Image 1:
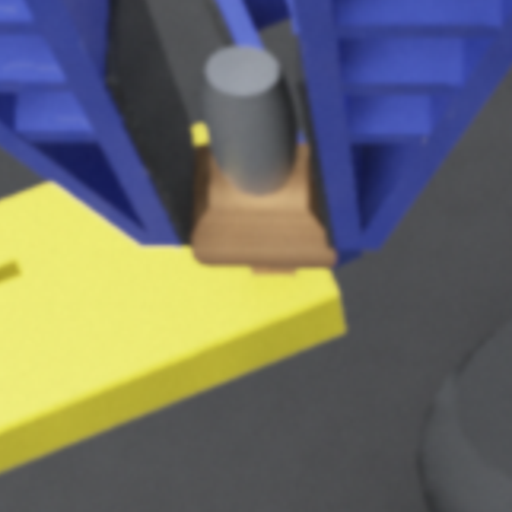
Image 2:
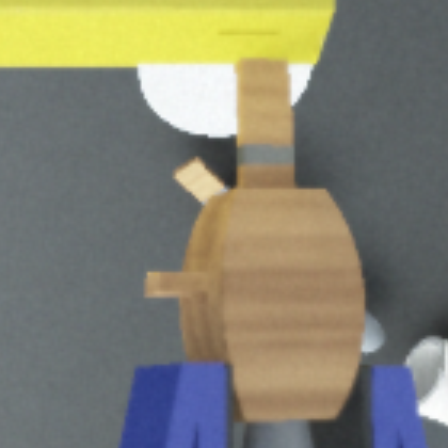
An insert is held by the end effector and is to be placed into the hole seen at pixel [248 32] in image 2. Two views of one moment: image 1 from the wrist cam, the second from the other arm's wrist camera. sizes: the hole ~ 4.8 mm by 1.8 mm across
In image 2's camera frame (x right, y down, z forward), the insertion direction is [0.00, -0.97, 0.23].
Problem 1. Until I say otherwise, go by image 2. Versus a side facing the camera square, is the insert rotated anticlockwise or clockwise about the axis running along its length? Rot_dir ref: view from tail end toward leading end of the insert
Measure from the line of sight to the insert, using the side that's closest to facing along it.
clockwise
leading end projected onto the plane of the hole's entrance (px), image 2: [261, 56]
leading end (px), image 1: [274, 270]
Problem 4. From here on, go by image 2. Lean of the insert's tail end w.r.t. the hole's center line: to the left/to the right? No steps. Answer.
right
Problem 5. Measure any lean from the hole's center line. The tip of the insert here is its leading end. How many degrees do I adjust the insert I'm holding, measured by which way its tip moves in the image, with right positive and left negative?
2°
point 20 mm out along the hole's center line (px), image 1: [200, 116]
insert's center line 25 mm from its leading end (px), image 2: [274, 374]
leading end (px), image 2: [261, 59]
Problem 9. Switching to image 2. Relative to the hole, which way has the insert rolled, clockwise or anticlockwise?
clockwise
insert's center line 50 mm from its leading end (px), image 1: [243, 76]
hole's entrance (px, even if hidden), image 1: [224, 185]
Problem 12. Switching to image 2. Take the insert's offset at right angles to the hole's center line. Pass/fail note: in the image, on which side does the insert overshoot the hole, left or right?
Right
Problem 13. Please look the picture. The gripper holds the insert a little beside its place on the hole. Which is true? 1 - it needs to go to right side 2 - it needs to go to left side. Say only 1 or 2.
2
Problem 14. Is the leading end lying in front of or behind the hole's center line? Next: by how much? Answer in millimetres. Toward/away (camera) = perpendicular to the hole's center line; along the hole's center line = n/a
behind, 9.7 mm
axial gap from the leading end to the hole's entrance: 0.2 mm
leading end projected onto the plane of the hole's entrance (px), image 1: [274, 271]
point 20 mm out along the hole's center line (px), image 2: [249, 298]
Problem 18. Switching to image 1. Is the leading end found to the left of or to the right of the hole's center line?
right
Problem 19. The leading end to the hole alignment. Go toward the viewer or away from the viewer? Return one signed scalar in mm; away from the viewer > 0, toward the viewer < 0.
9.5
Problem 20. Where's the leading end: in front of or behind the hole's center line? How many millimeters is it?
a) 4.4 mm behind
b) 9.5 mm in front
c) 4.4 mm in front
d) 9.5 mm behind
b
